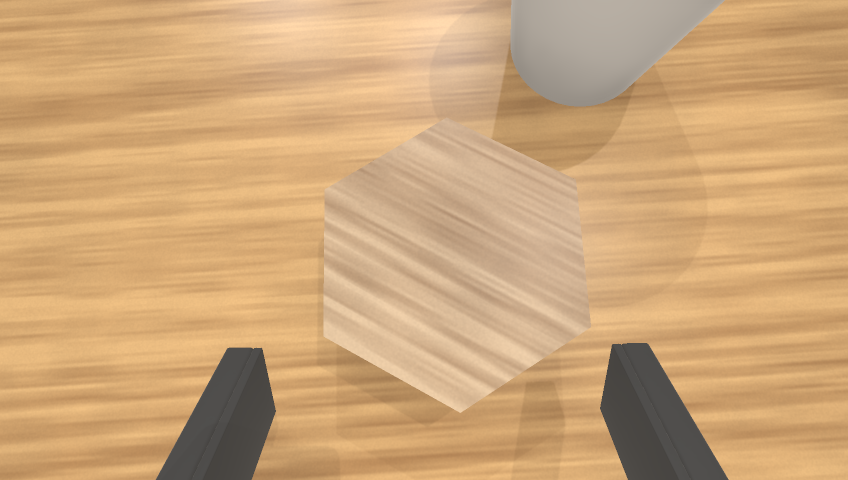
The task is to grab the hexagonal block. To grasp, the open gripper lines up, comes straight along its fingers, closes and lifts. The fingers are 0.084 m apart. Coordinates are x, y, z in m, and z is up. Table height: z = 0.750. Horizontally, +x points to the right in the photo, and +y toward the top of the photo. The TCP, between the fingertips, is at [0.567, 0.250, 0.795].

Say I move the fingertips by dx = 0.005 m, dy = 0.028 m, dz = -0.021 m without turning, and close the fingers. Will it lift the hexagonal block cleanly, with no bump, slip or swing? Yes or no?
Yes
